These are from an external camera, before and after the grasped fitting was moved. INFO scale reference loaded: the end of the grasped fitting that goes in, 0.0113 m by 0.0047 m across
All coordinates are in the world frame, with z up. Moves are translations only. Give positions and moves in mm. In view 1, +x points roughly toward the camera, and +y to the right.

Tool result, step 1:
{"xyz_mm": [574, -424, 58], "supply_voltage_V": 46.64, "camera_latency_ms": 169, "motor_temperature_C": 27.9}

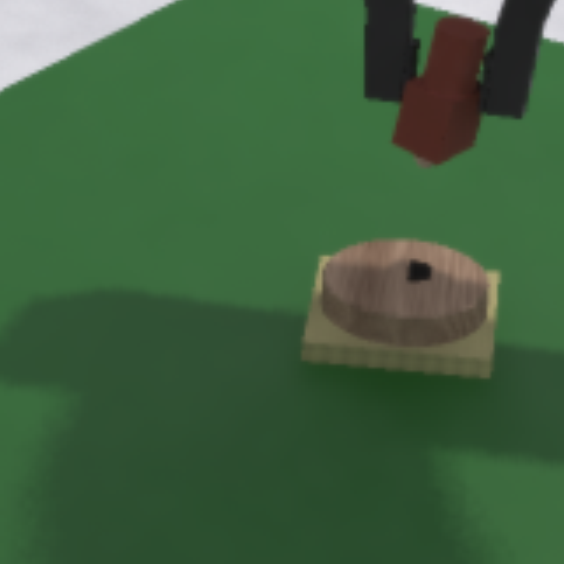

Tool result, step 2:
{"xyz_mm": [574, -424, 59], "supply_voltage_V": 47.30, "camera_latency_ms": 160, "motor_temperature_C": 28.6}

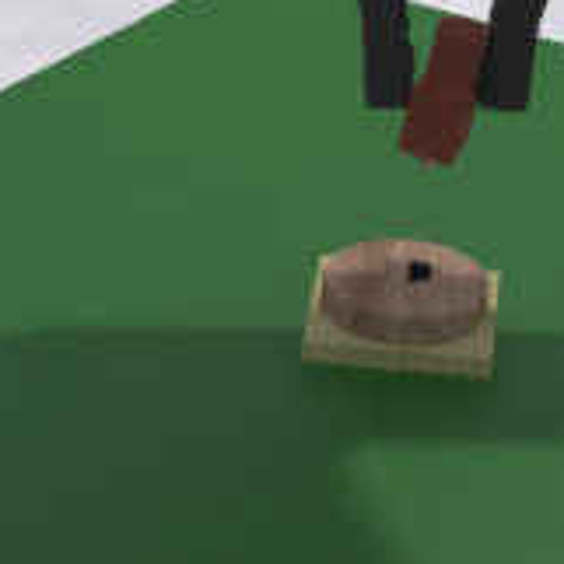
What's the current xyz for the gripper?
[574, -424, 59]
